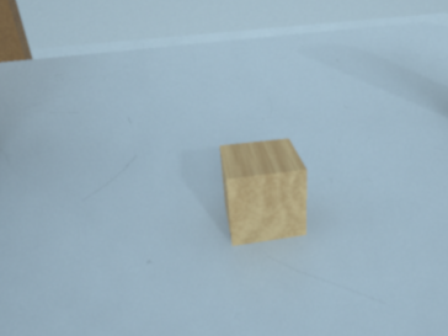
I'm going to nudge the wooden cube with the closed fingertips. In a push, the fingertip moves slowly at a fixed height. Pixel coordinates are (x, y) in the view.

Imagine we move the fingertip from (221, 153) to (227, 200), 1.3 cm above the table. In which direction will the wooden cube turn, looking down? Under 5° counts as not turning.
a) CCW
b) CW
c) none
a
